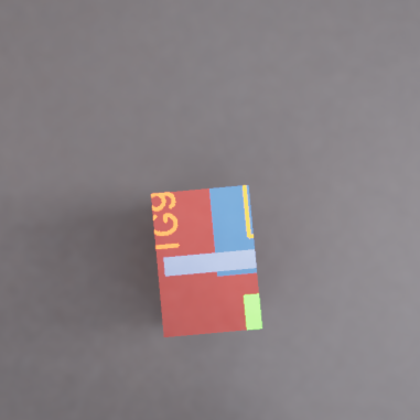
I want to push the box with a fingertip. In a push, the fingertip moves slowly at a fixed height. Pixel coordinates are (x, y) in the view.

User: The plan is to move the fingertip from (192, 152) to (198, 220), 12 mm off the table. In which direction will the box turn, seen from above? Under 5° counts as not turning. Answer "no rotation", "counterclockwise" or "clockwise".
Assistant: no rotation
